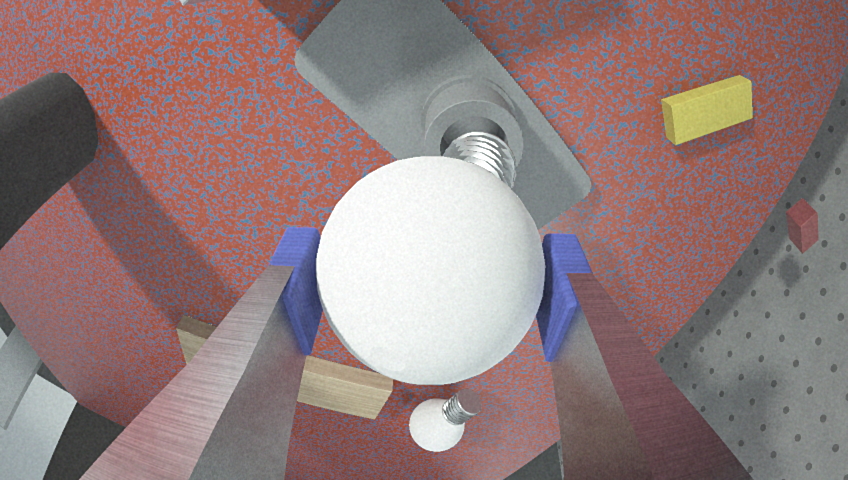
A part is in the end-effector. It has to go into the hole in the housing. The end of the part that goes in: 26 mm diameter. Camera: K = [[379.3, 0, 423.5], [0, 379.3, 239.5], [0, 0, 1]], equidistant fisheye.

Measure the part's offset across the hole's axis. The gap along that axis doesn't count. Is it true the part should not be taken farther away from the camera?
No
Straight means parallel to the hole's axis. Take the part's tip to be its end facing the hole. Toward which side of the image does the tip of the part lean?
Right
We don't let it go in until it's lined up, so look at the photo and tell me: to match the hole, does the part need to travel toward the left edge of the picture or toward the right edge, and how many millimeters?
Toward the left edge, 1 mm
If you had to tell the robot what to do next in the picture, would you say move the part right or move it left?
I'd say move it left.
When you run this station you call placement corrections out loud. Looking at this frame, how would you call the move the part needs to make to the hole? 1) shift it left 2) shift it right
1
